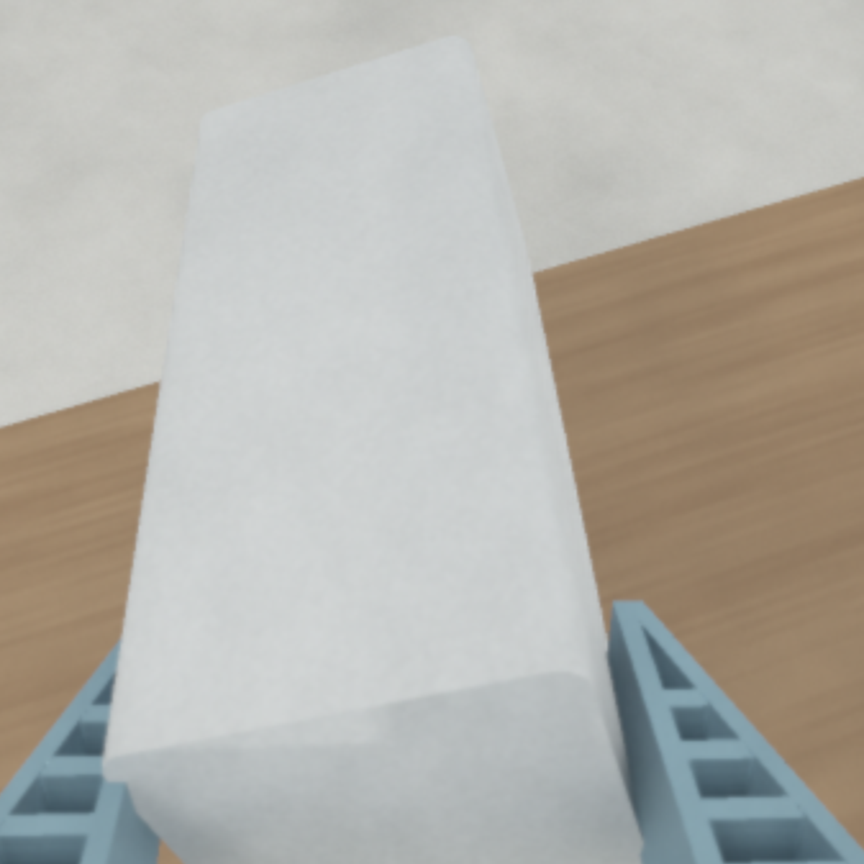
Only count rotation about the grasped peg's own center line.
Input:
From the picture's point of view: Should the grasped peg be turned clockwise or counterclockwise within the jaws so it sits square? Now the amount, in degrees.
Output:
Clockwise, 16 degrees

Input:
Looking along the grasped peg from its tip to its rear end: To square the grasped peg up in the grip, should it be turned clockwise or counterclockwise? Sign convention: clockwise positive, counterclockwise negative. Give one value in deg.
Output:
-16

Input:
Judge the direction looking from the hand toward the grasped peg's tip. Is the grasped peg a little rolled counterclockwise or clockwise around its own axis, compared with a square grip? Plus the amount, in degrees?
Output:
Counterclockwise, 16 degrees

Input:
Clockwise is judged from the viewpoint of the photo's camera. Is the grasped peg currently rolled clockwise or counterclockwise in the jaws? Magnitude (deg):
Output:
Counterclockwise, 16 degrees
